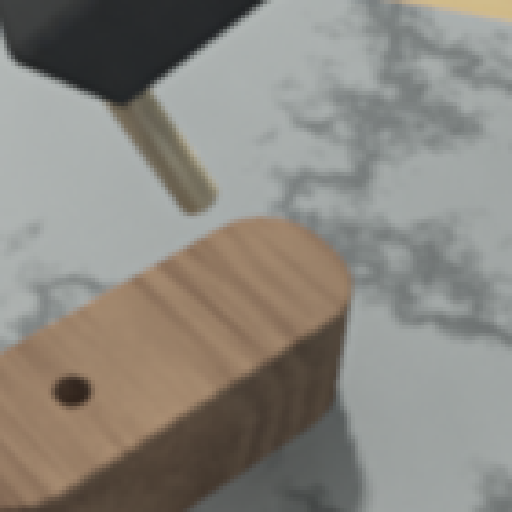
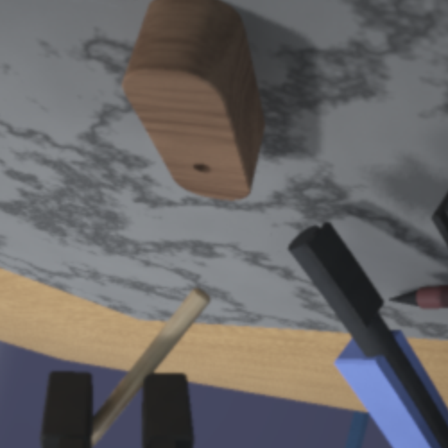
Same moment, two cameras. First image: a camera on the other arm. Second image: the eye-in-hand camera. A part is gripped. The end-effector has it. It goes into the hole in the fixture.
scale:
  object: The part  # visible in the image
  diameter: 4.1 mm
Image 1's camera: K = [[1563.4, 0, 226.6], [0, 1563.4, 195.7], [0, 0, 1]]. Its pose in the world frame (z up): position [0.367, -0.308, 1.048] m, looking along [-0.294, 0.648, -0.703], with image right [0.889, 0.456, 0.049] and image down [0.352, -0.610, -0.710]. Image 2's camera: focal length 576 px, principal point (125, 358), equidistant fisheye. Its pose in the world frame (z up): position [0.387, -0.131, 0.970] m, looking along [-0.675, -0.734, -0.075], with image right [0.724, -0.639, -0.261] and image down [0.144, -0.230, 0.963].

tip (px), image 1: (203, 203)
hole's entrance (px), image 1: (72, 391)
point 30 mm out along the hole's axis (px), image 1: (65, 188)
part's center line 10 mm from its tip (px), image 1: (145, 122)
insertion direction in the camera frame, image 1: [-0.05, 0.71, 0.70]
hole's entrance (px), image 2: (202, 168)
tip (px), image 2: (203, 292)
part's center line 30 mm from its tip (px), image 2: (115, 404)
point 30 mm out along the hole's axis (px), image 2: (169, 296)
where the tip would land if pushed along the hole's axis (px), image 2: (237, 154)
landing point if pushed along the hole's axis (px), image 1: (192, 404)

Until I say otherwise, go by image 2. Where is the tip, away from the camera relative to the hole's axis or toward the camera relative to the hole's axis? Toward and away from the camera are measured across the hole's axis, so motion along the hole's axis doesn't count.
toward

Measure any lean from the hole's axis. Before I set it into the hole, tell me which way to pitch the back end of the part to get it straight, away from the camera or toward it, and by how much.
Toward the camera by 27°

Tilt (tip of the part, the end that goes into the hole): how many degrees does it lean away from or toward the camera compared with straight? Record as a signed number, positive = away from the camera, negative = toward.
-27°

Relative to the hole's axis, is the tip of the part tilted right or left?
right

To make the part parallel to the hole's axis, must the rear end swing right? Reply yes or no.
yes

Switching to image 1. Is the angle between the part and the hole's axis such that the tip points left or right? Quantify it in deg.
right, 33°

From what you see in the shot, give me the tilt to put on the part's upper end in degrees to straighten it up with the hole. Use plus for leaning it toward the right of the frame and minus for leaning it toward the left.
33°

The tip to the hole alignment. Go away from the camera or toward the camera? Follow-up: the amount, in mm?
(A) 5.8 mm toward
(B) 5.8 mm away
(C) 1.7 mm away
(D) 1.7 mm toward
C
